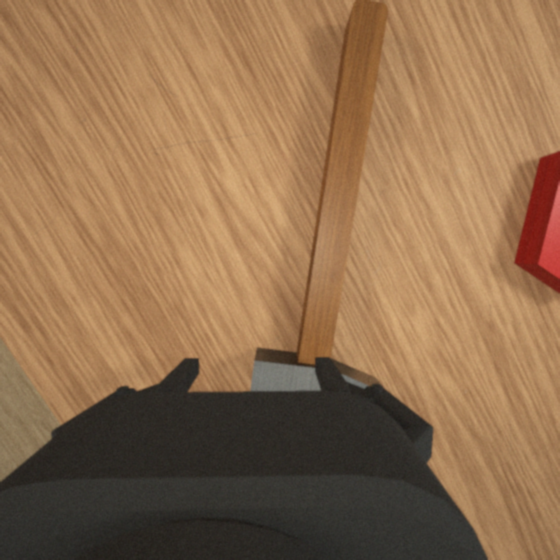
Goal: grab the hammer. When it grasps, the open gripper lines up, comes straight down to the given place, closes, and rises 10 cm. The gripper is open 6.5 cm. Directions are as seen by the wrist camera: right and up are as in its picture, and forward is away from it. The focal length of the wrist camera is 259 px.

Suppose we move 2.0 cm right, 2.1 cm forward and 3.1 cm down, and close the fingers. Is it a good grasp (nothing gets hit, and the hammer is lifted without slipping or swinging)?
No

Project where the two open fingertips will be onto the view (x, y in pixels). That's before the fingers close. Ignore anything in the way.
(240, 403) and (341, 402)

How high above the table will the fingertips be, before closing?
0.8 cm

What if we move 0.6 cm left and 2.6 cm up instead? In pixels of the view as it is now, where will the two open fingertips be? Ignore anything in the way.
(187, 319) and (303, 319)

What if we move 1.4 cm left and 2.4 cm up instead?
(174, 322) and (289, 321)

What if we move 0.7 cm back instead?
(195, 369) and (316, 368)

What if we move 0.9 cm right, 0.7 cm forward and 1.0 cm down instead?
(218, 379) and (328, 378)

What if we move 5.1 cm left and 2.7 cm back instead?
(69, 385) and (212, 384)

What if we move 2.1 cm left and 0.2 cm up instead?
(162, 362) and (278, 361)

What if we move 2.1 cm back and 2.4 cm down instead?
(185, 431) and (320, 429)
